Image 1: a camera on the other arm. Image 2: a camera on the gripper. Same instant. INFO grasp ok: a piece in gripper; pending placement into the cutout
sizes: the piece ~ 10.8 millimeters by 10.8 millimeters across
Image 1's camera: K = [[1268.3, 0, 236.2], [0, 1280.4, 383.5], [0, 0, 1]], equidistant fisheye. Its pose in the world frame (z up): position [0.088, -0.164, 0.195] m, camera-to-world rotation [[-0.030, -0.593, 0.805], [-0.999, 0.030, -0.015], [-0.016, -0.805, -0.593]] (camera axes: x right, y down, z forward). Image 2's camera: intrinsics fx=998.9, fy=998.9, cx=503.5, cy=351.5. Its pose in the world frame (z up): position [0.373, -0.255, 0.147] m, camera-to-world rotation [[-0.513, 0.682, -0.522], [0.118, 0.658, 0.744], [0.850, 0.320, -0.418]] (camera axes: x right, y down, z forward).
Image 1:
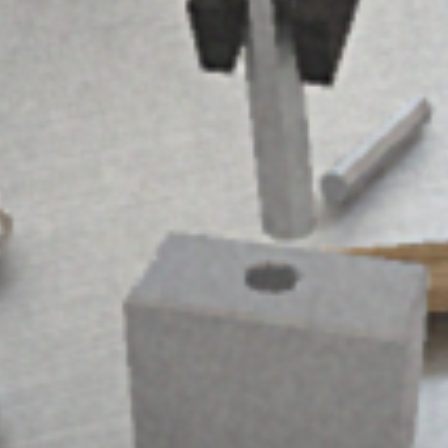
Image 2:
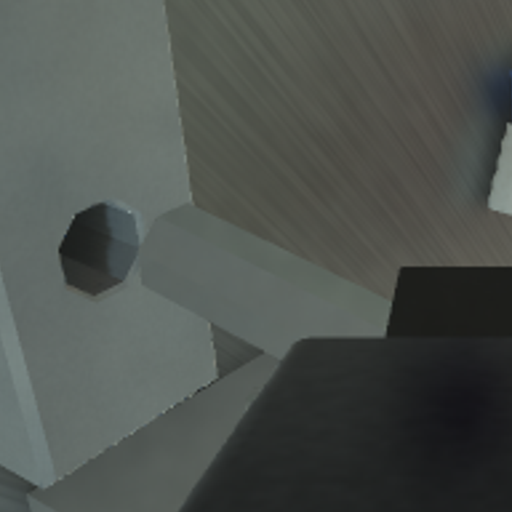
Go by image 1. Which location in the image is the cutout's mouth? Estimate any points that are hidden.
(271, 276)
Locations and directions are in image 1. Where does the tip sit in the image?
(289, 229)
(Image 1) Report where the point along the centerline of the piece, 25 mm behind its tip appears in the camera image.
(279, 121)
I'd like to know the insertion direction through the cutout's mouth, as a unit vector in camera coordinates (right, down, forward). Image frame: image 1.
[0.02, 0.80, 0.59]
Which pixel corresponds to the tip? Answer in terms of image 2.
(173, 248)
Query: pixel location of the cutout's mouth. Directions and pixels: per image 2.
(104, 250)
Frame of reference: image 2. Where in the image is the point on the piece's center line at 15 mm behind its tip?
(268, 297)
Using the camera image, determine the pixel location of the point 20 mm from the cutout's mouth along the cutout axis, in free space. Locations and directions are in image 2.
(222, 297)
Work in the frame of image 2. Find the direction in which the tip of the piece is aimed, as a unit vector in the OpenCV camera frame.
[-0.84, -0.40, 0.37]
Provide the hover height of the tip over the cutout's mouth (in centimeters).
1.2
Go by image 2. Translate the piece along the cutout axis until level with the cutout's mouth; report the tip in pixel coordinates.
(100, 220)
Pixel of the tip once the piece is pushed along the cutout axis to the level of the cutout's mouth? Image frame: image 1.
(289, 280)
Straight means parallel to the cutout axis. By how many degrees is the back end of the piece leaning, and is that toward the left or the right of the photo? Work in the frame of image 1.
5°, toward the left.
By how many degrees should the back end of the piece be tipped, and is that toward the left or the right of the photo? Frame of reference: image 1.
5°, toward the right.
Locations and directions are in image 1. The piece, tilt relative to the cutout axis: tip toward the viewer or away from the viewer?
toward
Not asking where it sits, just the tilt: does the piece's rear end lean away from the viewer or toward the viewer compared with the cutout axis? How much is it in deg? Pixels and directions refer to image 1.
2° away
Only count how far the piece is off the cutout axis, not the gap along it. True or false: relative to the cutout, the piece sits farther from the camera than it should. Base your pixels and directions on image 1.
False
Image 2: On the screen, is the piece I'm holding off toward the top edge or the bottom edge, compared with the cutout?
top
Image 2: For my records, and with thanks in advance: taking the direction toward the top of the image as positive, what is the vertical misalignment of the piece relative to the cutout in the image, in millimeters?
+3 mm
